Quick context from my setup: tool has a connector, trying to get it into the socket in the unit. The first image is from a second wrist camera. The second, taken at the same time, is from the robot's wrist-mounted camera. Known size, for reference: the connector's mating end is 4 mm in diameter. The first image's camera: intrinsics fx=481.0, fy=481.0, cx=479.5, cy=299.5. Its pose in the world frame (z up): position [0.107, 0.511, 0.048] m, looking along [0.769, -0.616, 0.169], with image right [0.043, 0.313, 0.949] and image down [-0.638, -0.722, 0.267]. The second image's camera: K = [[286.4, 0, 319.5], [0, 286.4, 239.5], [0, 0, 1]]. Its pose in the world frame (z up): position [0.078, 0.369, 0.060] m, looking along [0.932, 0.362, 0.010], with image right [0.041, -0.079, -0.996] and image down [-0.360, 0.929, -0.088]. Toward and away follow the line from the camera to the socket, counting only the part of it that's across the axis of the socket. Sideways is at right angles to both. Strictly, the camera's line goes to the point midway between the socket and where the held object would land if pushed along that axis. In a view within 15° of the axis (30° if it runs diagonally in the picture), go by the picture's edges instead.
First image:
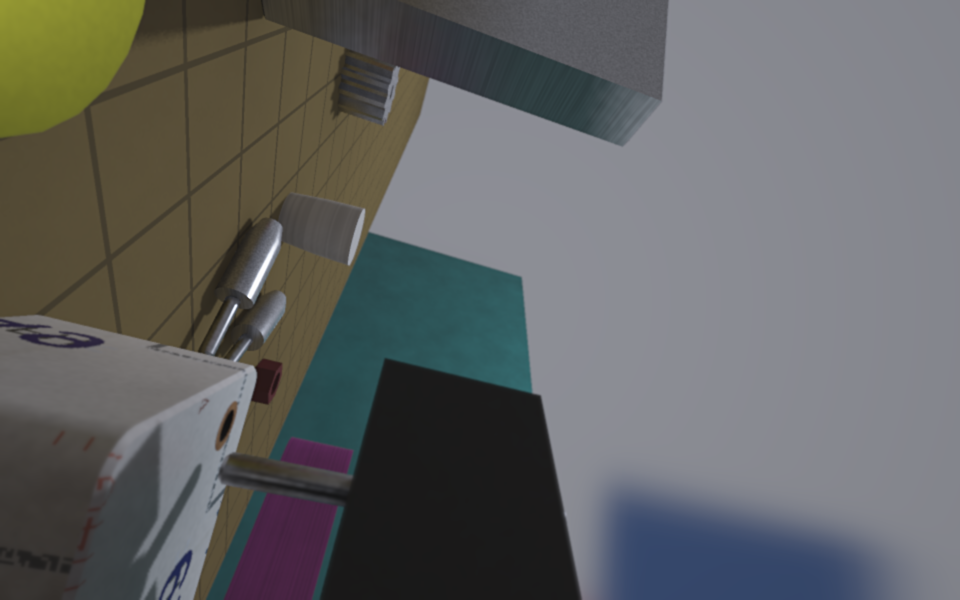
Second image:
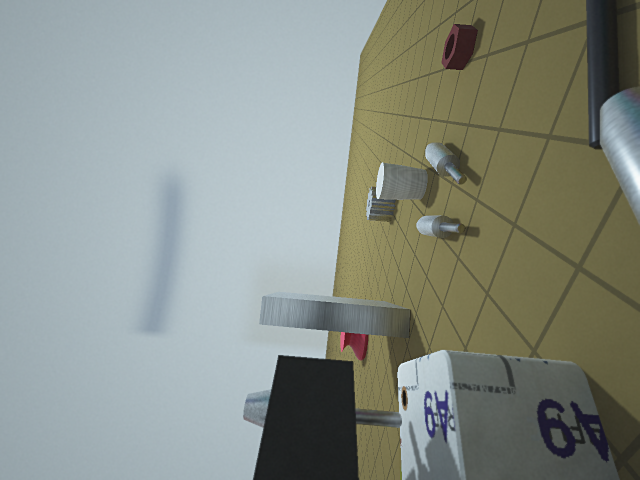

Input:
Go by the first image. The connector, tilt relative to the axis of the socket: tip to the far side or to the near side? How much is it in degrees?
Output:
0.5 deg to the far side
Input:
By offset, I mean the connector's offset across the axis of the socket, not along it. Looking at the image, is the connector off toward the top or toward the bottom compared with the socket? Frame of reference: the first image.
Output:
It's off toward the bottom of the image.
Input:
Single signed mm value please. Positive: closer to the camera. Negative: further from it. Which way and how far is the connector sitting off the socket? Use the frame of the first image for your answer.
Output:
4
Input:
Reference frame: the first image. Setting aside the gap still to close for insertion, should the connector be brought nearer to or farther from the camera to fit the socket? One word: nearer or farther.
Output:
farther
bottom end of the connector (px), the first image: (223, 466)
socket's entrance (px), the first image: (226, 425)
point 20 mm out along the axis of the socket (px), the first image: (369, 456)
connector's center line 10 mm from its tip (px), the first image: (302, 482)
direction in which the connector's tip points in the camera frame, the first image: [-0.95, -0.26, -0.16]
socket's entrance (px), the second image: (404, 398)
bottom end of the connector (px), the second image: (400, 420)
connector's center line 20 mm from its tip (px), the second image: (333, 414)
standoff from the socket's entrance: 2 mm
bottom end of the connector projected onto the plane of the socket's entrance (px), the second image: (408, 420)
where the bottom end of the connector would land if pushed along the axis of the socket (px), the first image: (203, 463)
